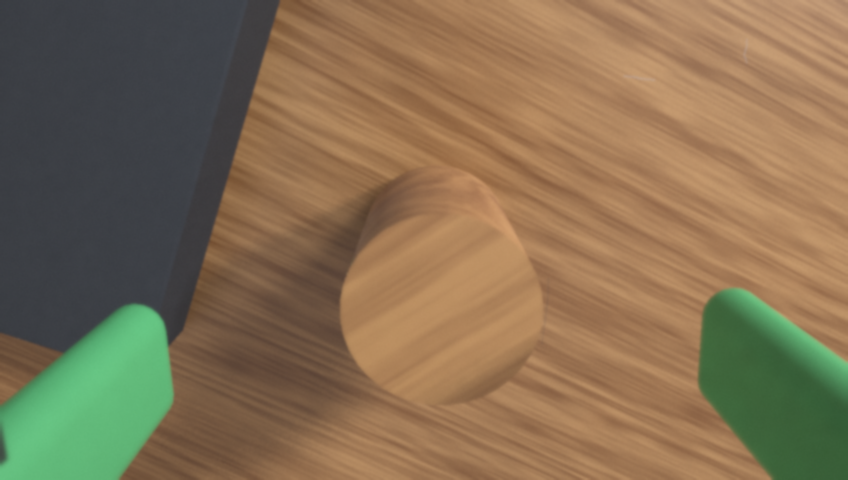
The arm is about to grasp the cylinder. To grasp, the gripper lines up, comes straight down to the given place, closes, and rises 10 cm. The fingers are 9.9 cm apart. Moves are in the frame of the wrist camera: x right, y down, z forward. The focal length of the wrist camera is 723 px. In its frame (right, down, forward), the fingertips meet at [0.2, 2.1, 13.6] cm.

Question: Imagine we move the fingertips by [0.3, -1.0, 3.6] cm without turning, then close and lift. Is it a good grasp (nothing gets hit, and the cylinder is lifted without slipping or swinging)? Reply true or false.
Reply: true

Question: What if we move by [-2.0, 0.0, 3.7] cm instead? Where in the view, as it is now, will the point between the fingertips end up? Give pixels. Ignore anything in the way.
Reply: [347, 328]
